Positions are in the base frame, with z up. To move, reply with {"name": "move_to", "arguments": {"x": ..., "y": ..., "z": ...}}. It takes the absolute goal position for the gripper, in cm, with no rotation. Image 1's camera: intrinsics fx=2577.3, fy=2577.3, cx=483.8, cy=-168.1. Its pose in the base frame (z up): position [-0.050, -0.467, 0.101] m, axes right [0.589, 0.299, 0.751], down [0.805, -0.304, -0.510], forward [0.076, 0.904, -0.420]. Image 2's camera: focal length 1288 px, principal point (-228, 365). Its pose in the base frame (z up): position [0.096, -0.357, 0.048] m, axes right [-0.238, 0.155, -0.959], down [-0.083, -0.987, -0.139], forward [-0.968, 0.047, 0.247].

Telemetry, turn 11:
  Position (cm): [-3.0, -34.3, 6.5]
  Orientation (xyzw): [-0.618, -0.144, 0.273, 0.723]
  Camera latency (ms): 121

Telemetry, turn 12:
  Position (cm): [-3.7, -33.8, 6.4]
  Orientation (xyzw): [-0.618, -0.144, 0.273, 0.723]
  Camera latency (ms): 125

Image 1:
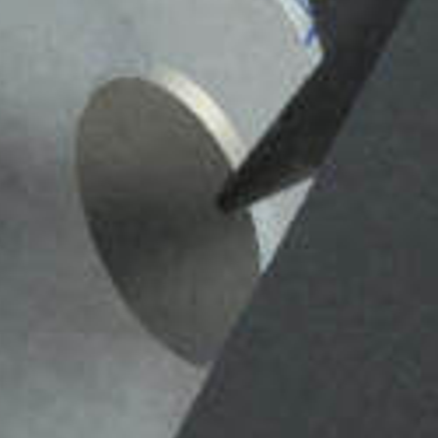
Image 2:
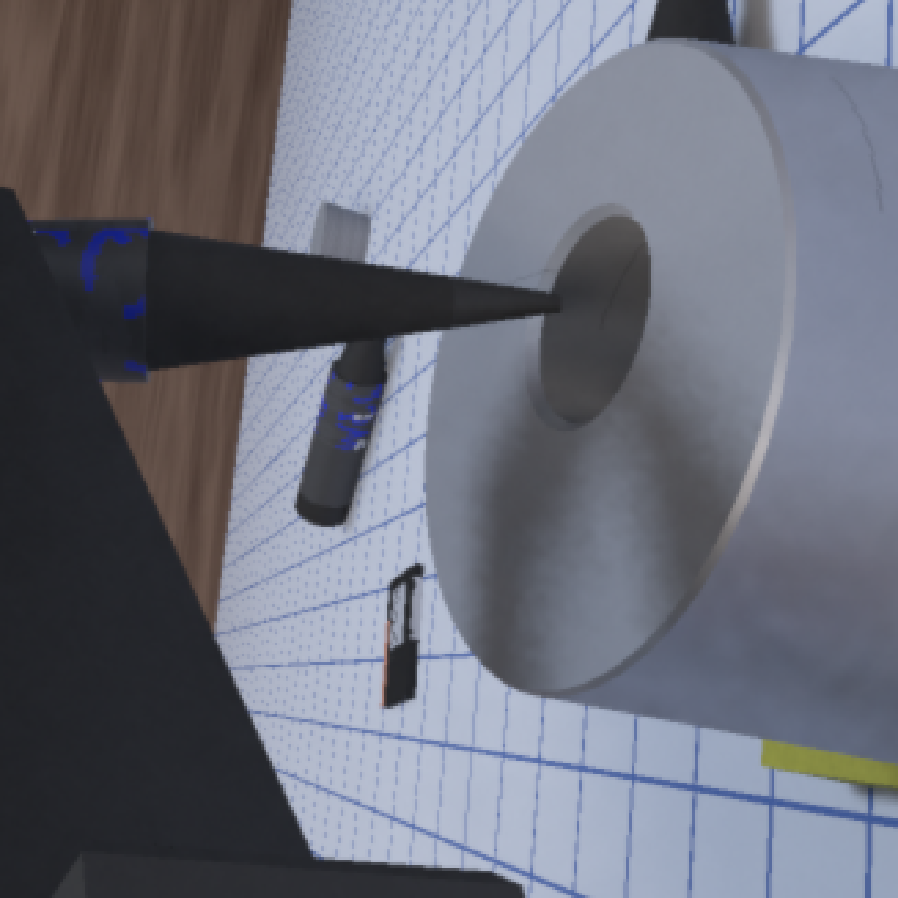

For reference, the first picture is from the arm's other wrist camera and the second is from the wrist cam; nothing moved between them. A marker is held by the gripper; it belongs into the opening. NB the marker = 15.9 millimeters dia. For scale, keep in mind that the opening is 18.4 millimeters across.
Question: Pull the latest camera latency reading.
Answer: 125 ms

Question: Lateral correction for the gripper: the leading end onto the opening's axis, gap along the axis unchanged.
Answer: {"name": "move_to", "arguments": {"x": -3.8, "y": -33.9, "z": 6.4}}
